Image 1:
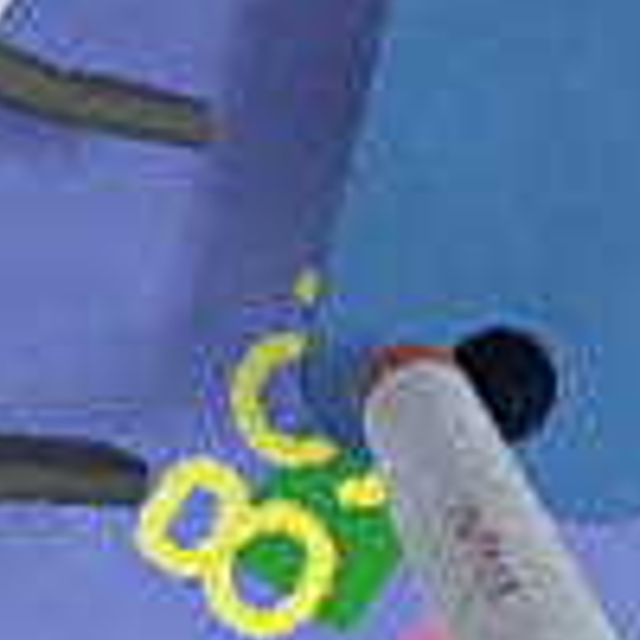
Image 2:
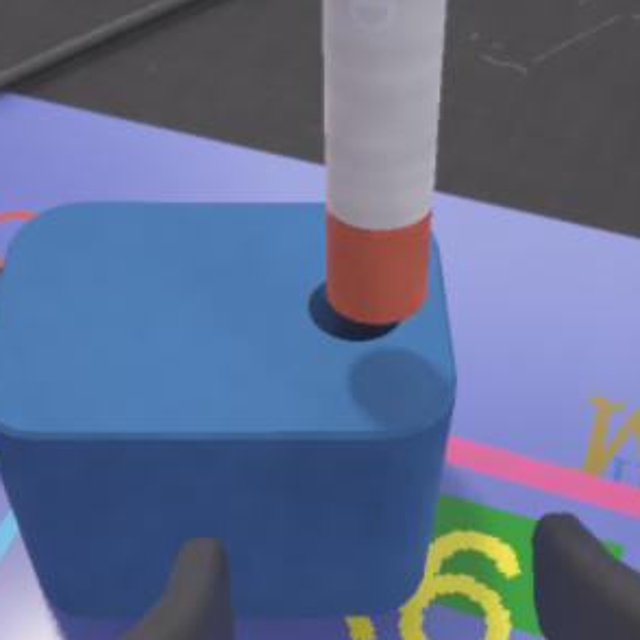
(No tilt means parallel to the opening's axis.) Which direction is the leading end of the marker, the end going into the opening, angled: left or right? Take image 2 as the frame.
right
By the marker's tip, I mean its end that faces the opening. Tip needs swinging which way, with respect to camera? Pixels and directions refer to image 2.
Away from the camera.
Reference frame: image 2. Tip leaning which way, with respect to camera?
Toward the camera.
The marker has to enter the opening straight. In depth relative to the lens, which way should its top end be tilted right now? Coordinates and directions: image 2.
Toward the lens
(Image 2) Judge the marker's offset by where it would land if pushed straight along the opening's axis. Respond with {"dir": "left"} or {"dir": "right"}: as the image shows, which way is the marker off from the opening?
{"dir": "right"}
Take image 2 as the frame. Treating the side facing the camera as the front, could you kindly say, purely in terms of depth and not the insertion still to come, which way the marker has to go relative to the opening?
Toward the back
